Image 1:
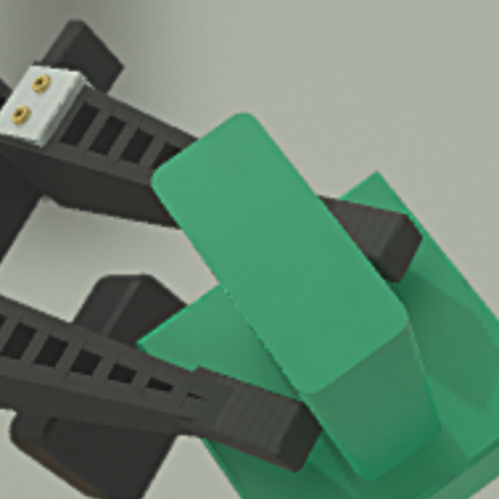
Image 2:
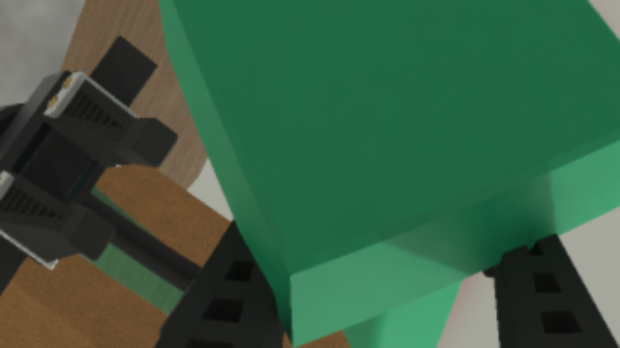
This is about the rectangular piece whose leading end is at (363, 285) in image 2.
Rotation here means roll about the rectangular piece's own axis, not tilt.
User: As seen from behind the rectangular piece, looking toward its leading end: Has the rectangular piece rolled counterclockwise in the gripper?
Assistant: yes

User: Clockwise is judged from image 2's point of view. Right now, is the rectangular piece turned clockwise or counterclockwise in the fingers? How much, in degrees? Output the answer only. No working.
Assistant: 28 degrees counterclockwise
